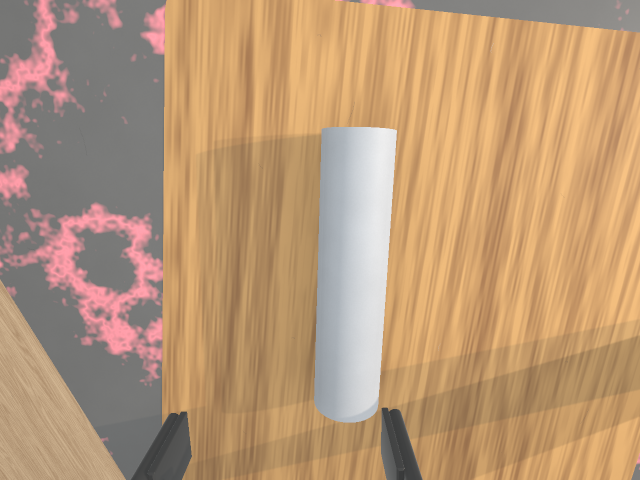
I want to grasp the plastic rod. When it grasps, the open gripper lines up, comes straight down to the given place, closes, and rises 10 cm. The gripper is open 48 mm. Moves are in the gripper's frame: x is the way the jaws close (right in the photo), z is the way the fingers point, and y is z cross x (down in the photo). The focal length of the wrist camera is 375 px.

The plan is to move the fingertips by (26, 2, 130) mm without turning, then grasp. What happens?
It's held firmly, and lifts cleanly.
